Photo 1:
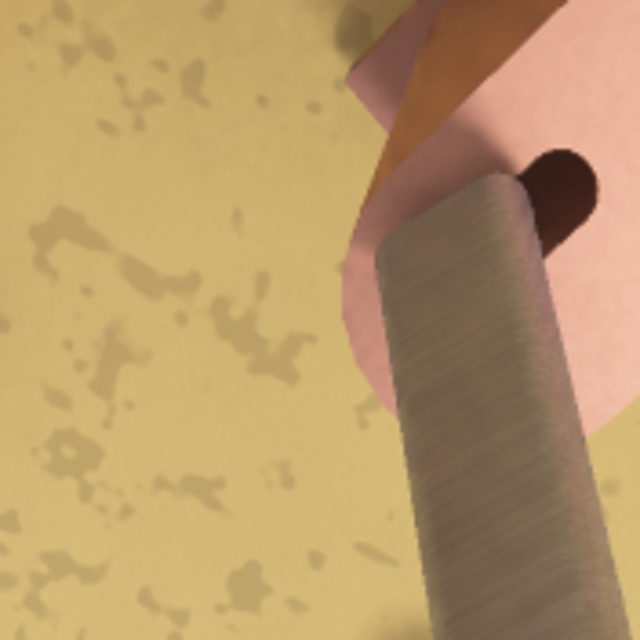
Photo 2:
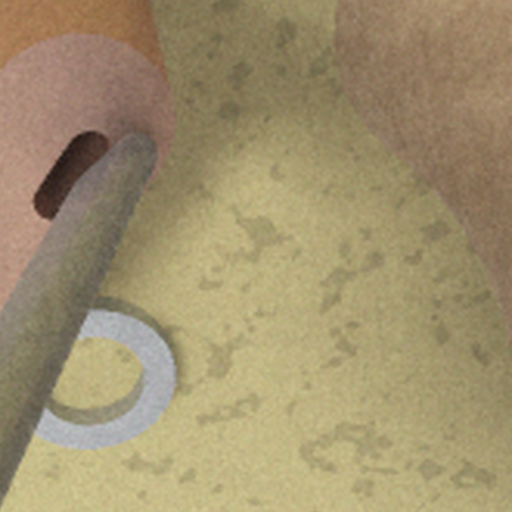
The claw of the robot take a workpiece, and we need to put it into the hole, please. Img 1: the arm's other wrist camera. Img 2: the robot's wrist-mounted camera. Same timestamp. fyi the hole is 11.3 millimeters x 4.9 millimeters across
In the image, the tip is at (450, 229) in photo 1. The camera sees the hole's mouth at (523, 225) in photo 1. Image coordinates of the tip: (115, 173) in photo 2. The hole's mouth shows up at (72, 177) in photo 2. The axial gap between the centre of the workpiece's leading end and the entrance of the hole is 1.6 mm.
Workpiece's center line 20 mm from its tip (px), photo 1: (487, 417)
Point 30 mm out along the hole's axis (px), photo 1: (492, 393)
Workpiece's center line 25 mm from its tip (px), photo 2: (72, 256)
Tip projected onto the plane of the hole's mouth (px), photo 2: (114, 165)
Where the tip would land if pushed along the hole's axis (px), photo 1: (452, 221)
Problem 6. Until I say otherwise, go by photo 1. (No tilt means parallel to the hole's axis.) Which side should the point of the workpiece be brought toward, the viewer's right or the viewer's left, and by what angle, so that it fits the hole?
The viewer's right, 13°
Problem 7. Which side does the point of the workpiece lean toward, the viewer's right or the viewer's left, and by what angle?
The viewer's left, 13°
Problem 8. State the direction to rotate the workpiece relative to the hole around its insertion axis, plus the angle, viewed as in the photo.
counterclockwise, 12°
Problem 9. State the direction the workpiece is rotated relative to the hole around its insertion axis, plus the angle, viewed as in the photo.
clockwise, 12°
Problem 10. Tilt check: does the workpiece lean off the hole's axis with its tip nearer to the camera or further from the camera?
Nearer
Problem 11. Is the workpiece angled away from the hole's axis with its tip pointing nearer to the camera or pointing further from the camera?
Nearer
